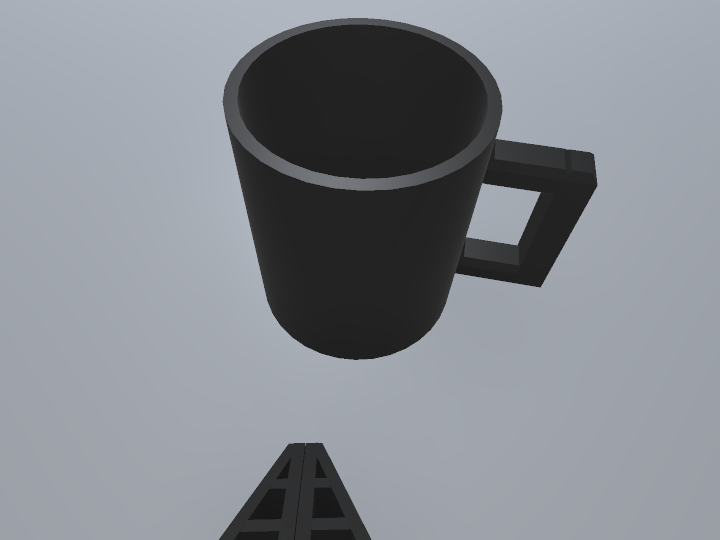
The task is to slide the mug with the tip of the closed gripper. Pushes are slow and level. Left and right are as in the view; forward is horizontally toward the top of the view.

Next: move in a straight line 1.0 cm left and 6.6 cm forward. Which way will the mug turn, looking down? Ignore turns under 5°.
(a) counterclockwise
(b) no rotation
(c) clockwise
c

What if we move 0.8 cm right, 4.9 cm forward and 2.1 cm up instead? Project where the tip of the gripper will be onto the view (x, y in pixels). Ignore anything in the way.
[338, 271]
